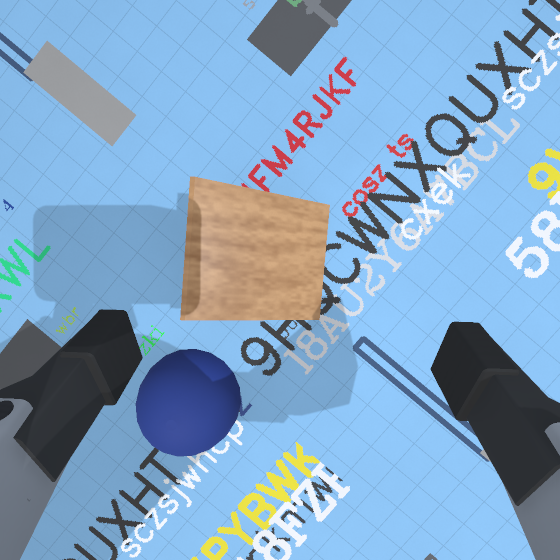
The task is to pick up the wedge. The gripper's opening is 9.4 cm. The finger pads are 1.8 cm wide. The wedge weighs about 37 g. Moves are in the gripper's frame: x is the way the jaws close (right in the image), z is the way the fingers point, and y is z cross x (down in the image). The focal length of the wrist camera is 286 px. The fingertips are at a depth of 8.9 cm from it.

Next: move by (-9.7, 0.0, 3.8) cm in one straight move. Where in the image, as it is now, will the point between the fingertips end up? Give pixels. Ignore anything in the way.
(62, 270)

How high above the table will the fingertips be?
2.4 cm

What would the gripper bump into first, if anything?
The wedge

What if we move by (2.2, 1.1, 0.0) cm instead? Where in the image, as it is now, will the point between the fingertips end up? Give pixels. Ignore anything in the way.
(350, 368)

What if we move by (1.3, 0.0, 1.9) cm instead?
(320, 304)

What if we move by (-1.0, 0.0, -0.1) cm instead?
(251, 343)

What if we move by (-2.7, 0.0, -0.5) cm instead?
(193, 349)

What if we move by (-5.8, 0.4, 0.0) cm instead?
(105, 343)
